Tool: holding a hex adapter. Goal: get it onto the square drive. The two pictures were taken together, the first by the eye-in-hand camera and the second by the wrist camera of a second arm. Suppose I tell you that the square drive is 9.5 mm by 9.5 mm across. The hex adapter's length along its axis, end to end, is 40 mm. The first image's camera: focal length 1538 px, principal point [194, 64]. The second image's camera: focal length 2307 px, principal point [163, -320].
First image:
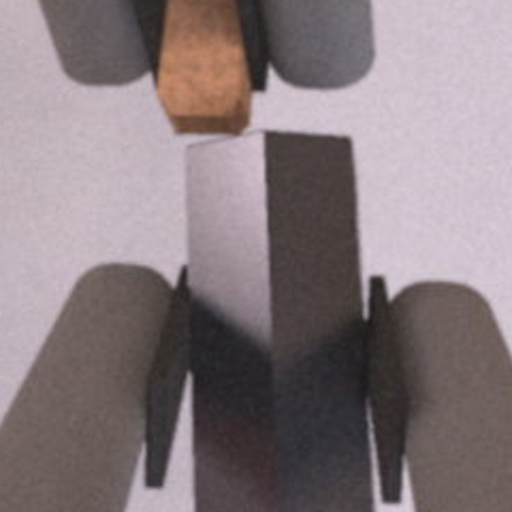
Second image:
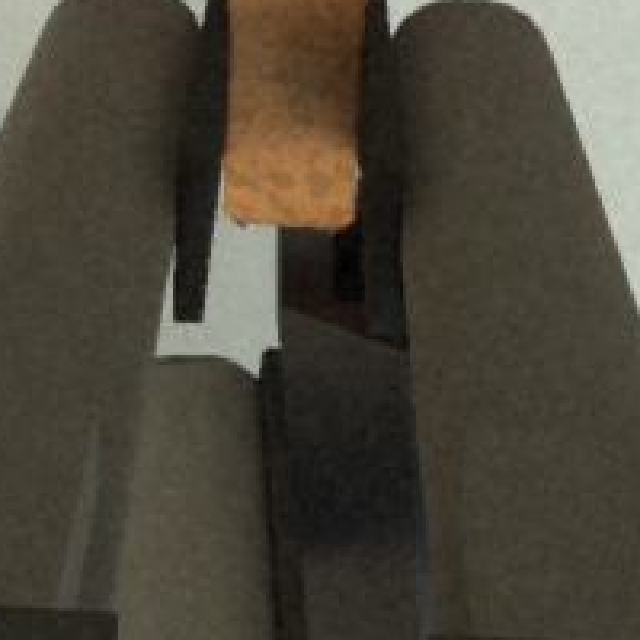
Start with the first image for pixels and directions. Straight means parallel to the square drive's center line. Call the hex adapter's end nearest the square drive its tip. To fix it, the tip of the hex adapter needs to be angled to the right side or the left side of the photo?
It needs to be angled to the right side.
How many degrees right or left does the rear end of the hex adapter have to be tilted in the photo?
6° left.
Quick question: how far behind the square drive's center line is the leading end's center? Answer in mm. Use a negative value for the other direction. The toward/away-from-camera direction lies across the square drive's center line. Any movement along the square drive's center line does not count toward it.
-2.1
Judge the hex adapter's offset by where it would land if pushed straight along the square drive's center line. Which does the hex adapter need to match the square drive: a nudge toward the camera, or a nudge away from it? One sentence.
It needs a nudge away from the camera.
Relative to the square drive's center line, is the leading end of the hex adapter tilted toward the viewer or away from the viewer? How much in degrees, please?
7° toward
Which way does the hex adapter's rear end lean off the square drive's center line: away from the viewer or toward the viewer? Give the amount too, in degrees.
7° away
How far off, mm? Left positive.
-7.9 mm
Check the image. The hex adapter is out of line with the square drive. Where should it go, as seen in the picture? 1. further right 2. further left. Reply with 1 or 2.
2
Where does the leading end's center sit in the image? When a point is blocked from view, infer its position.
[272, 151]
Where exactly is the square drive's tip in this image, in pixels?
[203, 125]
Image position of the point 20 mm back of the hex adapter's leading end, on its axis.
[279, 333]
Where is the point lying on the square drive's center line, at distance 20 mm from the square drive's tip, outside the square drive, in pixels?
[187, 297]
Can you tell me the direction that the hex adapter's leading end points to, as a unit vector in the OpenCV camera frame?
[-0.03, -0.96, 0.29]
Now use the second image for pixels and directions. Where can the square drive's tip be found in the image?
[289, 203]
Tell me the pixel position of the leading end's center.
[398, 253]
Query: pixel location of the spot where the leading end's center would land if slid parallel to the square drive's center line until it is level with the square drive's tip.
[400, 215]
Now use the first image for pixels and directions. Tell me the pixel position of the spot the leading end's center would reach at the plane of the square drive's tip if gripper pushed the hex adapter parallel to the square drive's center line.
[273, 124]
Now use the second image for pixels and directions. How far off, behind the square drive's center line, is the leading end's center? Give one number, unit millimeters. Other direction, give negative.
-0.6
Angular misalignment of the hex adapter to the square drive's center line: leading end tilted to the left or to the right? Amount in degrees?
5° left
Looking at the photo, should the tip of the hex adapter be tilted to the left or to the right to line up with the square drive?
To the right.
